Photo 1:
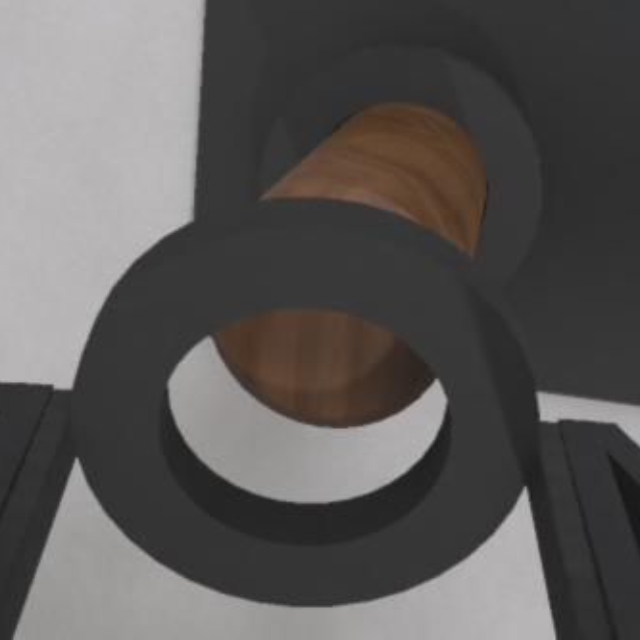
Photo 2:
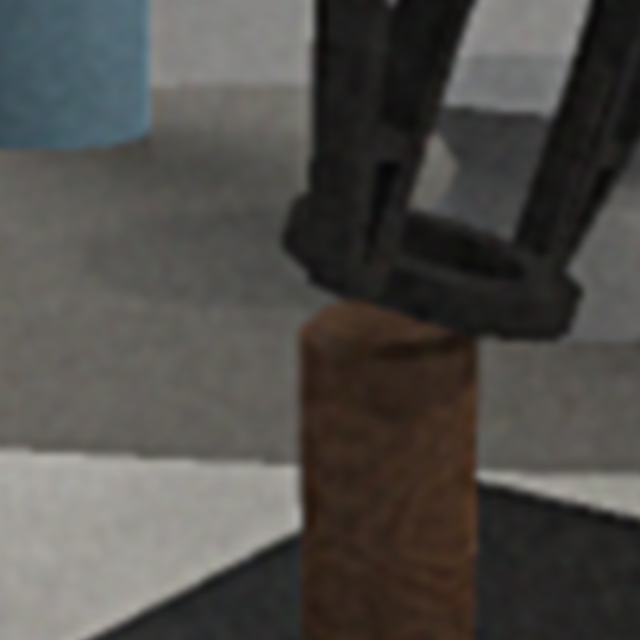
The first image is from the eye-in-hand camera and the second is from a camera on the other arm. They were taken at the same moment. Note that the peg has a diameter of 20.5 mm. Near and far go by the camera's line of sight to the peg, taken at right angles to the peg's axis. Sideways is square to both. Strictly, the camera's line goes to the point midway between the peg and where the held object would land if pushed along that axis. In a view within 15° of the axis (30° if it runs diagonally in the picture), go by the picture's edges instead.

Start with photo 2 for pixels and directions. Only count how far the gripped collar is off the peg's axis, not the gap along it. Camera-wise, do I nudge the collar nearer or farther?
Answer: farther
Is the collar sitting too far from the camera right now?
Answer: No
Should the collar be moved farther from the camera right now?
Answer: Yes
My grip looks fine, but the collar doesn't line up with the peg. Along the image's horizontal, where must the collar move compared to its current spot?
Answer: To the left of it.
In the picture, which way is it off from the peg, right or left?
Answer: right
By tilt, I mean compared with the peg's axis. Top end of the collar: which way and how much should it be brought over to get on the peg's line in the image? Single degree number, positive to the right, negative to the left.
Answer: -16°
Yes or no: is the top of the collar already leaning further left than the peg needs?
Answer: no
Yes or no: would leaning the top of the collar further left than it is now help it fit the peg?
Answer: yes
